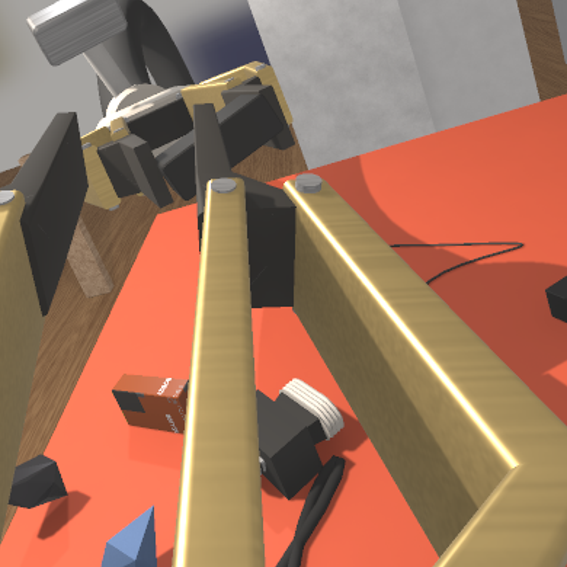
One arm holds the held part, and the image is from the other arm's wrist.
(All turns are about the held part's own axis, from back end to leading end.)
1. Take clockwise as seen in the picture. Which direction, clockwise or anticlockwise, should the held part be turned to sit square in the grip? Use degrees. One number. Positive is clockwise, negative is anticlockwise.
11.6
